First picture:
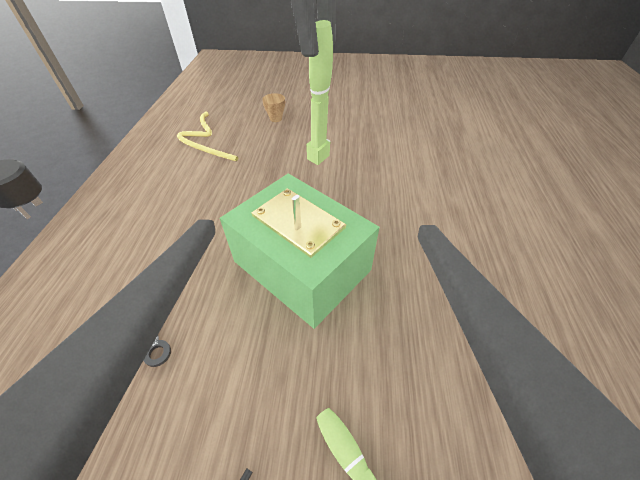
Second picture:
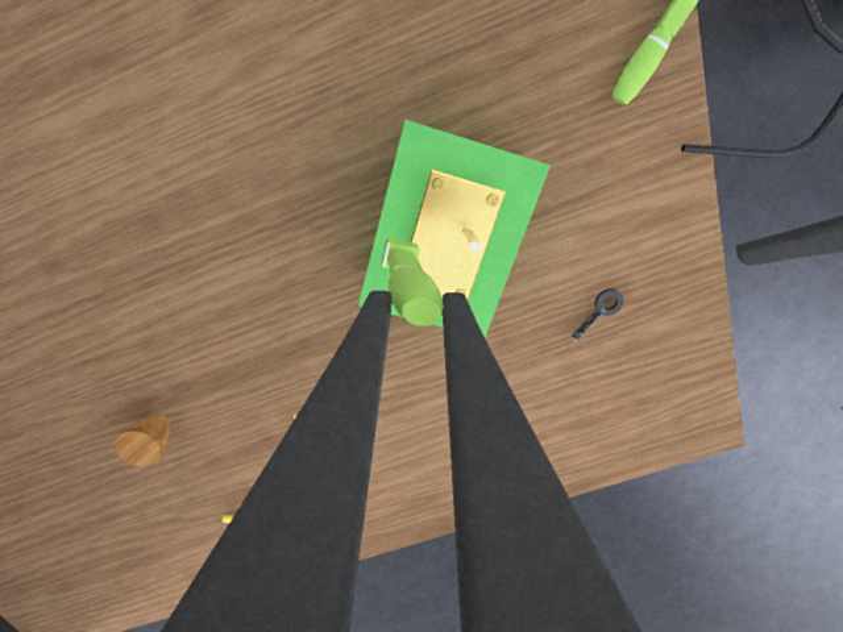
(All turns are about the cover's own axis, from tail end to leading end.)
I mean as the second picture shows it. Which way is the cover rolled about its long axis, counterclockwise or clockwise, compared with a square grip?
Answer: Clockwise
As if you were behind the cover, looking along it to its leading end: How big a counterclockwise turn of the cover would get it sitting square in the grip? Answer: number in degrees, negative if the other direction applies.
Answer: 11
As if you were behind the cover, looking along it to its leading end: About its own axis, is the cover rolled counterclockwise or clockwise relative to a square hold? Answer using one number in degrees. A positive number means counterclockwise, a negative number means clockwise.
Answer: -11
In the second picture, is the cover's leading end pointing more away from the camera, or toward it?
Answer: Away
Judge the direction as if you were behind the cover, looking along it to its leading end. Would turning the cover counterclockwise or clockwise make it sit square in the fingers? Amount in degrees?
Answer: 11° counterclockwise
